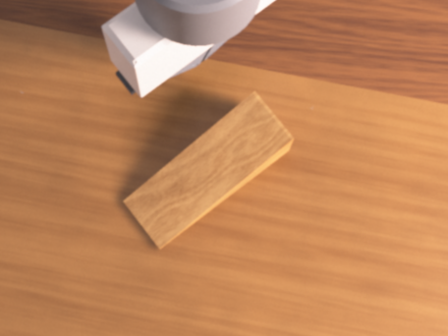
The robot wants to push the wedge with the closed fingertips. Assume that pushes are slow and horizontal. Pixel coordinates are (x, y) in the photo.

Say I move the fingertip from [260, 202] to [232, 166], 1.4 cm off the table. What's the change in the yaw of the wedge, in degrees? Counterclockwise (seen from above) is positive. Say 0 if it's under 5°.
0
